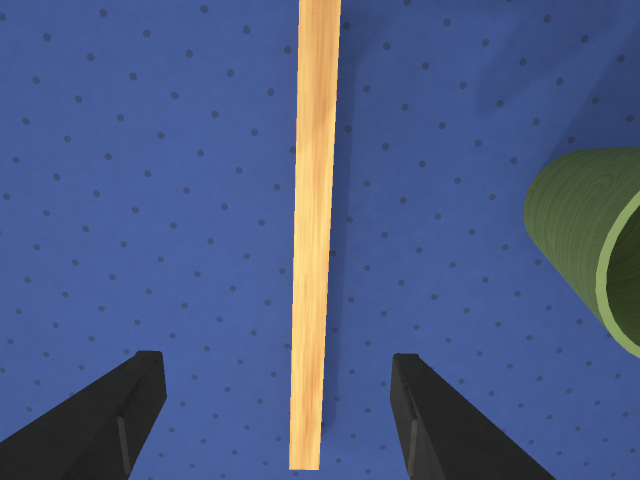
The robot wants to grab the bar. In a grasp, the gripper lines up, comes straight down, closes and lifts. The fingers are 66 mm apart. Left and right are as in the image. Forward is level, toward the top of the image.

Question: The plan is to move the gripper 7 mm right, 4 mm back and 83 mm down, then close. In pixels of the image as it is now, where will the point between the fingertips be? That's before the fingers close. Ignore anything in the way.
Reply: (307, 277)

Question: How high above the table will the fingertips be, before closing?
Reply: 27 mm

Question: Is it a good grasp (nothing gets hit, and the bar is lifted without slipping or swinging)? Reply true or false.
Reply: false

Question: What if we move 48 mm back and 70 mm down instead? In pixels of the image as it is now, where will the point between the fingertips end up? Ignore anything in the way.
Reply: (293, 375)

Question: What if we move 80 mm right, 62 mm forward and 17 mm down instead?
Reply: (555, 155)
